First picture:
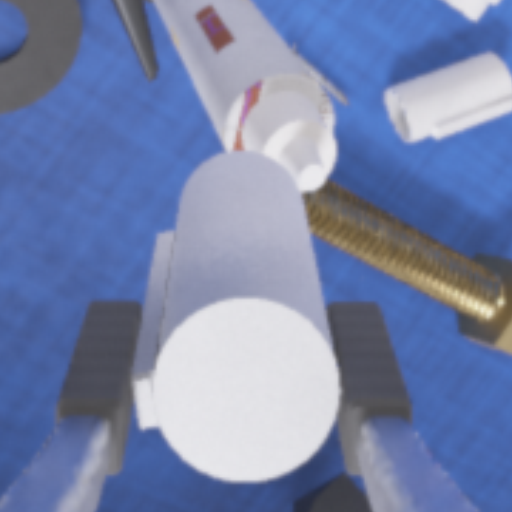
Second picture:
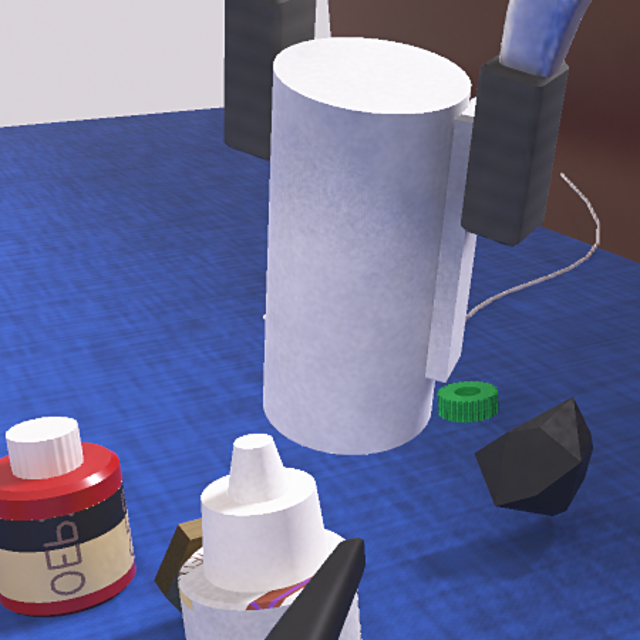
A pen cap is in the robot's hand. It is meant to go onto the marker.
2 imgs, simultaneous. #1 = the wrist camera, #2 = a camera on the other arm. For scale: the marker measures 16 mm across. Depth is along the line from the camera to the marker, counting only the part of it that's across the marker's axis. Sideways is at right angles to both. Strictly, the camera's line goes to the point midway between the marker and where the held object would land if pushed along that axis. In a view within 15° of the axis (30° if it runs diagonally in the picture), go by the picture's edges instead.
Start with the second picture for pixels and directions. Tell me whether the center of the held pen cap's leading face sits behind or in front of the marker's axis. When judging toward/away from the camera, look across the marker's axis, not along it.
In front
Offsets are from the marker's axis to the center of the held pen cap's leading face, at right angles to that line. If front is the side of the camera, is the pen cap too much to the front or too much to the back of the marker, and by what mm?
Too much to the front, 9.0 mm.
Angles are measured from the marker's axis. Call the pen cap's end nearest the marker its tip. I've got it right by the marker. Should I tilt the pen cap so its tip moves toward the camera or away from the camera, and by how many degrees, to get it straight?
Tip toward the camera, 16°
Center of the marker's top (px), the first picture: (312, 177)
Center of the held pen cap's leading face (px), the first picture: (241, 210)
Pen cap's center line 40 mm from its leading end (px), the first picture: (245, 374)
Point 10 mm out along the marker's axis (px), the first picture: (334, 211)
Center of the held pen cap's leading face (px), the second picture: (348, 404)
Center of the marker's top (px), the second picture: (253, 441)
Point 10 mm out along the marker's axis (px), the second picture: (244, 367)
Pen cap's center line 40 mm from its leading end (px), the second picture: (372, 95)
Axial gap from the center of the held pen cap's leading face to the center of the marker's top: 7.0 mm
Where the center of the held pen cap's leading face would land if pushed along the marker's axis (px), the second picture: (352, 457)
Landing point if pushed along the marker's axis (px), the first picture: (230, 186)
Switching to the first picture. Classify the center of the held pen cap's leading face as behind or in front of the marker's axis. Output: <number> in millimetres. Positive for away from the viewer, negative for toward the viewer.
-7.2
